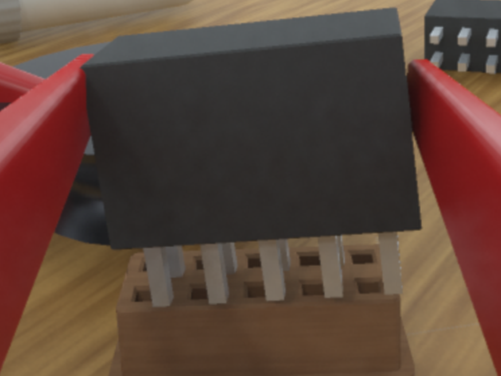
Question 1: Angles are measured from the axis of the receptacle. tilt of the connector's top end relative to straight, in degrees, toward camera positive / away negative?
-3°
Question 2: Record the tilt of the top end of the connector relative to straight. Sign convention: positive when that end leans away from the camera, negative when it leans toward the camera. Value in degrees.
3°
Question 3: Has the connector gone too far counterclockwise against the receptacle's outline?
No
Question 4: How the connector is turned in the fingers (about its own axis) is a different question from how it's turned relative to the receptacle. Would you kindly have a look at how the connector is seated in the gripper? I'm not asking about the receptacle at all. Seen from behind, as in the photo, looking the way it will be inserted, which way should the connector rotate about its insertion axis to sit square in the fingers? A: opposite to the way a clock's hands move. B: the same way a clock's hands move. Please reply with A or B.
A
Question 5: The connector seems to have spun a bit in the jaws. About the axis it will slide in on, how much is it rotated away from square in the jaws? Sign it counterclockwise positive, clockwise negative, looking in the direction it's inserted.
-7°
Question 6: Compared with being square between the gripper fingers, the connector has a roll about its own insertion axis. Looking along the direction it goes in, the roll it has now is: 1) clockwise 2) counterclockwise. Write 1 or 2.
1
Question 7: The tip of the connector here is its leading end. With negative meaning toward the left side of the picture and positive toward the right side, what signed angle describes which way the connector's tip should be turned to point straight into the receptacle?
-5°
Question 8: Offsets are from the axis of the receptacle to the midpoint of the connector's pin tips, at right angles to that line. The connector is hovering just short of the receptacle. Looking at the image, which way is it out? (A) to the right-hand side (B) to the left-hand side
A
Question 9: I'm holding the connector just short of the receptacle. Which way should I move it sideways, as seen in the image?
Left.
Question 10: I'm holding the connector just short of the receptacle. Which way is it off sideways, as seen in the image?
Right.
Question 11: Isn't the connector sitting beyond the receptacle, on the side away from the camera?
No
